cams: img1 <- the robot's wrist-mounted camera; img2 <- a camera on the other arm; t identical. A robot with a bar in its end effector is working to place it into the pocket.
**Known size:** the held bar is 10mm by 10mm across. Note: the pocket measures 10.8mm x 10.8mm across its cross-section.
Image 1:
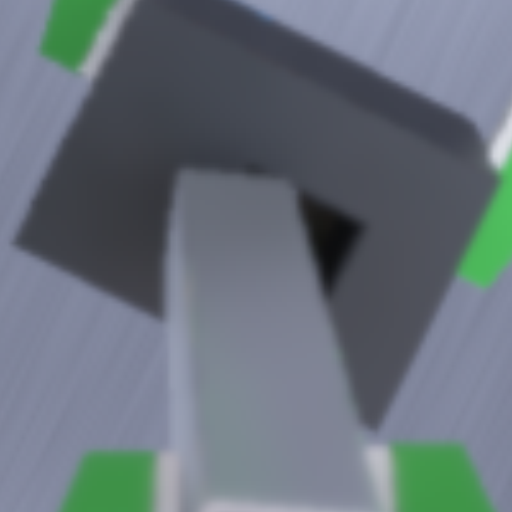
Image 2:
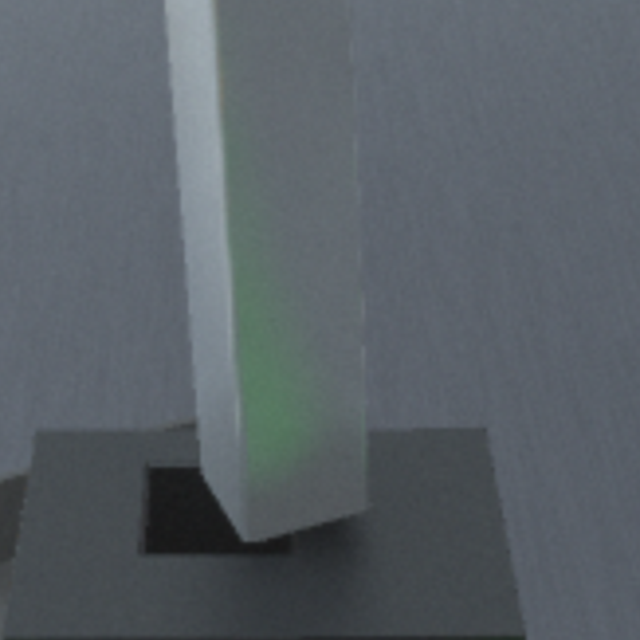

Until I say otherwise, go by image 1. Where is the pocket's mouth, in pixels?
[278, 253]
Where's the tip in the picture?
[228, 232]
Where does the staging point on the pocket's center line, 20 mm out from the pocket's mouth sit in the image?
[280, 305]
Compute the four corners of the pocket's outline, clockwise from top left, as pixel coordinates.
[251, 169], [361, 226], [305, 337], [195, 281]
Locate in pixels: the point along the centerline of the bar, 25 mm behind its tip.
[239, 304]
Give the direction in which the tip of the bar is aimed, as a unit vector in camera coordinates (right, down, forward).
[-0.07, 0.02, 1.00]
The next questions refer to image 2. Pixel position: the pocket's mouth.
[219, 505]
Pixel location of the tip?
[284, 488]
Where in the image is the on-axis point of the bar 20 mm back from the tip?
[271, 254]
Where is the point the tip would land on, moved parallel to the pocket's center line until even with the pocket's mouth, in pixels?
[284, 504]
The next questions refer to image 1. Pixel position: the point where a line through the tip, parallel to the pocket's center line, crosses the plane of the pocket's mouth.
[228, 228]
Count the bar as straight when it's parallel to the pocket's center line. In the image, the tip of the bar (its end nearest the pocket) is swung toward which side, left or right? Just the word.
left
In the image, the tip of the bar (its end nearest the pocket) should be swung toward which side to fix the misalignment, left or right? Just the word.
right
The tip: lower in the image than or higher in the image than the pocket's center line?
Higher
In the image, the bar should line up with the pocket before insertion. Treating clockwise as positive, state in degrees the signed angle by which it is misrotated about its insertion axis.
-21°
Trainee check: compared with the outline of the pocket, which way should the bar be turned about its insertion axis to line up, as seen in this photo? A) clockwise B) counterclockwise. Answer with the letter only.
A
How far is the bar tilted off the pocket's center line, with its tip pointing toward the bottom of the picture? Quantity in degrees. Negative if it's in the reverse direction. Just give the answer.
-1
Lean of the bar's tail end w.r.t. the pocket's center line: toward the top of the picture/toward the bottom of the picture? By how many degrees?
1° down
